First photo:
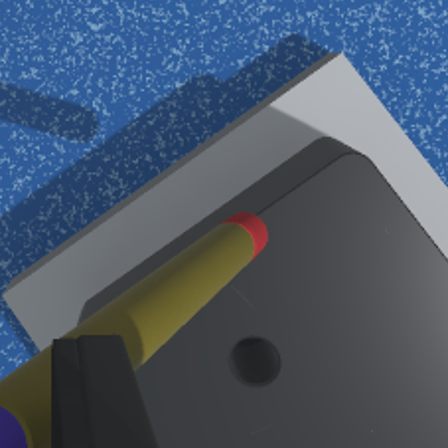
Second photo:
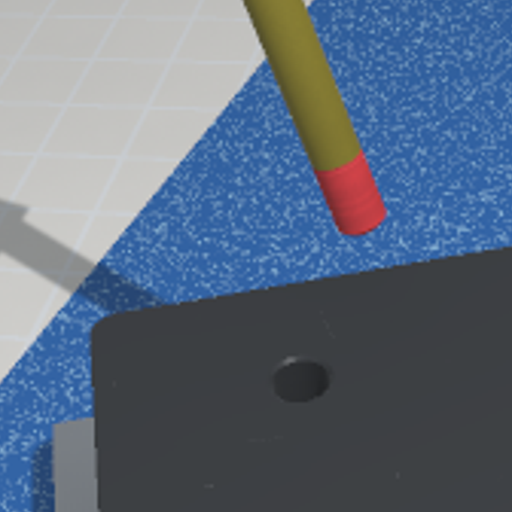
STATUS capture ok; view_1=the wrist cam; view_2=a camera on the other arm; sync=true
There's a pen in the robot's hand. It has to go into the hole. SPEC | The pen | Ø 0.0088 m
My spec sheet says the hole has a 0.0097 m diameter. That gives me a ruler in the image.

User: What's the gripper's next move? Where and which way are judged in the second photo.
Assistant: Swing the pen's back end 14° right and 8° toward the camera, pivoting on its leading end. Move the pen 13 mm left and 26 mm toward the camera. Then push it straight in.
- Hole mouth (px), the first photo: (254, 361)
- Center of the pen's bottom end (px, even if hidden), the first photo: (246, 232)
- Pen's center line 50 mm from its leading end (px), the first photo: (180, 287)
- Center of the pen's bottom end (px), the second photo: (363, 224)
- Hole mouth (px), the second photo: (300, 378)
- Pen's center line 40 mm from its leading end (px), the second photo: (280, 18)
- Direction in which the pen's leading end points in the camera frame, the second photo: [0.35, 0.80, 0.48]
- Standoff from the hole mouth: 10 mm
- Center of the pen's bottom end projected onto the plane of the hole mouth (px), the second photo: (367, 269)
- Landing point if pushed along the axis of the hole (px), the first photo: (243, 224)

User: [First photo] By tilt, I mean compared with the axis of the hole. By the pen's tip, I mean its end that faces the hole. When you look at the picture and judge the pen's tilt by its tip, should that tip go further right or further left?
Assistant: The tip should go further left.

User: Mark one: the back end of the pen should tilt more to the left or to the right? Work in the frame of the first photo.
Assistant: right
